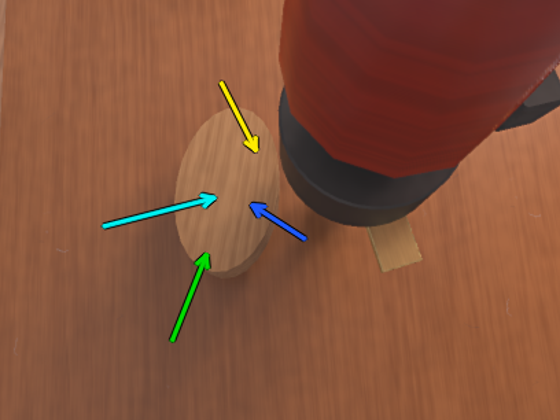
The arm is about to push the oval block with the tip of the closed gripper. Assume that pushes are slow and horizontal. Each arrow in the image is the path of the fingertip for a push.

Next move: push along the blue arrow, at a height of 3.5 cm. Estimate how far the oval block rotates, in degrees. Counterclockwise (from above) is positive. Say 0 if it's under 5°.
0
